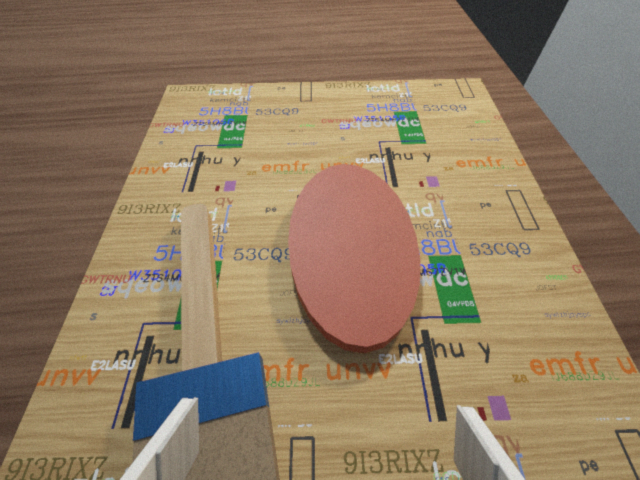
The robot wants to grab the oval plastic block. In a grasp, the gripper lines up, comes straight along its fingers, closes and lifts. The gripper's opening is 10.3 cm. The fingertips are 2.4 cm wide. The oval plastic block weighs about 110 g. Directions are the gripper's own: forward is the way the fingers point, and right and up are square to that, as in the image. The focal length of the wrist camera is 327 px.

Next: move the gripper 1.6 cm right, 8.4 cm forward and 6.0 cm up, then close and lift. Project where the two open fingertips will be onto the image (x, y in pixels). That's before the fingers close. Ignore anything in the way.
(273, 251) and (435, 254)

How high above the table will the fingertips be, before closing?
1.2 cm

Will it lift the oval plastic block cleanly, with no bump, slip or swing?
Yes
